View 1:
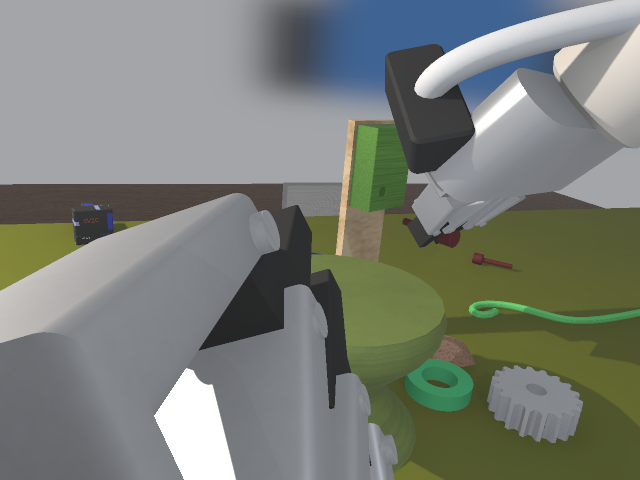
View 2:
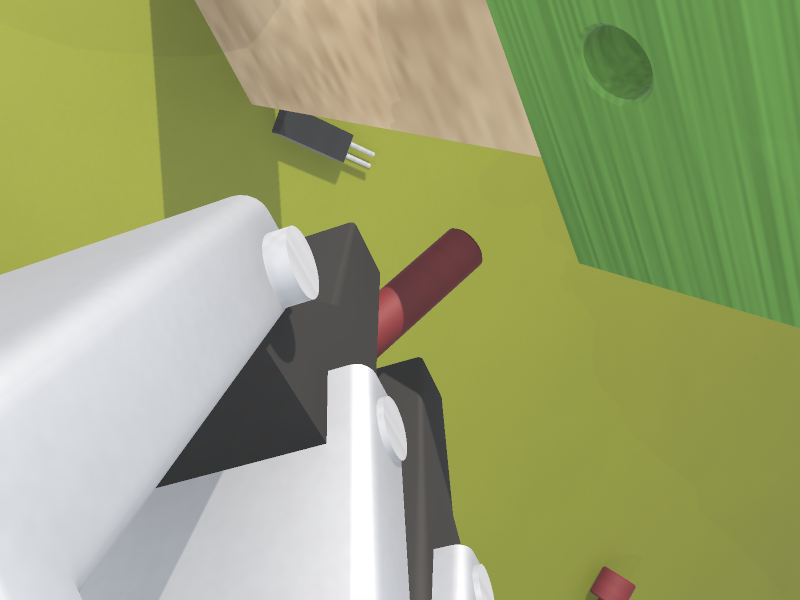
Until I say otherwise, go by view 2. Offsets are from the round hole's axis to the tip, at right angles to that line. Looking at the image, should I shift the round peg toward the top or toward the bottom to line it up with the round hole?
Shift it toward the top of the image.
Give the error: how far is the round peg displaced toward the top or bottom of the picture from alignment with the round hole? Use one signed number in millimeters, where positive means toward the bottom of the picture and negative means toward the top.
+3.3 mm
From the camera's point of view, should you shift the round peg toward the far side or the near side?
The near side
